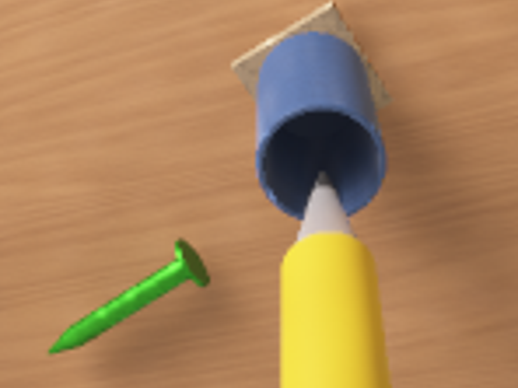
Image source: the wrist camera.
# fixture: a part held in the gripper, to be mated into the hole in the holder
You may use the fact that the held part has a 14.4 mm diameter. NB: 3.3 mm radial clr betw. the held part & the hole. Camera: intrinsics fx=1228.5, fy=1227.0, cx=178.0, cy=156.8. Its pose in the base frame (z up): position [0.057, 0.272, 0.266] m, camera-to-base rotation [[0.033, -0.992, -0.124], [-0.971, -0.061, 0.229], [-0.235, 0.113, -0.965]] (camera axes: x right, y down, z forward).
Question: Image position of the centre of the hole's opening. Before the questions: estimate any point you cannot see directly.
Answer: (321, 164)
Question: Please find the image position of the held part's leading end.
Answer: (322, 175)
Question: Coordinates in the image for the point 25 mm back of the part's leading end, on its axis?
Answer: (327, 252)
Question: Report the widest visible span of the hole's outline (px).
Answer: 117
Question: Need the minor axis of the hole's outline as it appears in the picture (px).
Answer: 107
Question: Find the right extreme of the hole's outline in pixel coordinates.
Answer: (379, 158)
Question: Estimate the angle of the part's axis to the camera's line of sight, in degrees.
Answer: 29
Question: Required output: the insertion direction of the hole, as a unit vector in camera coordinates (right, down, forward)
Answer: [0.07, -0.37, 0.93]
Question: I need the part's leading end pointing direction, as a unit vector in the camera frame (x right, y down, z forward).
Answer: [0.07, -0.47, 0.88]
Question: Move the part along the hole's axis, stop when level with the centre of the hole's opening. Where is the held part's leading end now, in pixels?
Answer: (321, 161)
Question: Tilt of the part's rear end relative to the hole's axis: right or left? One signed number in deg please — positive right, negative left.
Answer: -1
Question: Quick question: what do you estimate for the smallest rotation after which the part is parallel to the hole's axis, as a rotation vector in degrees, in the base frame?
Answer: [0, 6, 1]
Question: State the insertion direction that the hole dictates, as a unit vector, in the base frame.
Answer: [0.26, 0.17, -0.95]
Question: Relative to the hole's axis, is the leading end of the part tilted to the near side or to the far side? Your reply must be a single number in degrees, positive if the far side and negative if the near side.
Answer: -6
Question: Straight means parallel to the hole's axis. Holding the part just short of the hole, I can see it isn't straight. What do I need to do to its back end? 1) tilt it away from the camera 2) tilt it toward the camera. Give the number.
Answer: 2
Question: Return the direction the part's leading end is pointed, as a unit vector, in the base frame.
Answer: [0.36, 0.16, -0.92]
